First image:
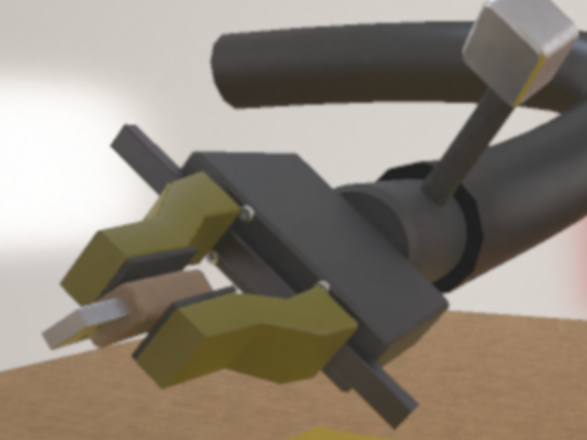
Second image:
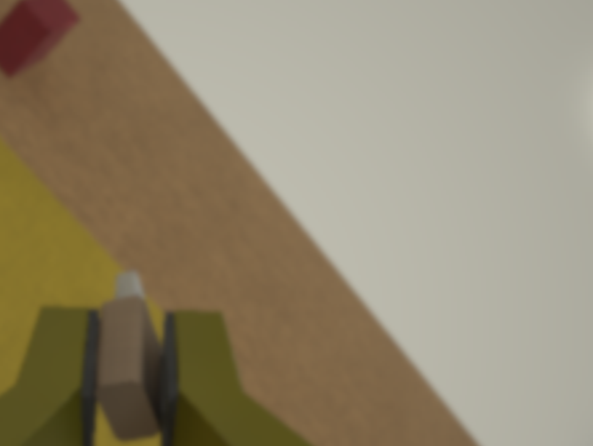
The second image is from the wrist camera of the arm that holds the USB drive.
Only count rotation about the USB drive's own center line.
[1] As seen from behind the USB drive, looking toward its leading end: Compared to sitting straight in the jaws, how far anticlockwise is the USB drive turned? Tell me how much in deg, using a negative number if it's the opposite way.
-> 17
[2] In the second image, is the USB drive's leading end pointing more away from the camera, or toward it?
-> away
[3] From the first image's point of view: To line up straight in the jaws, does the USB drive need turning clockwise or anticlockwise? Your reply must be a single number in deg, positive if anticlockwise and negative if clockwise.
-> 17
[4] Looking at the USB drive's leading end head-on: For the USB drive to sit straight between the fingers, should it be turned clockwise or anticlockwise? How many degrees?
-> anticlockwise, 17°
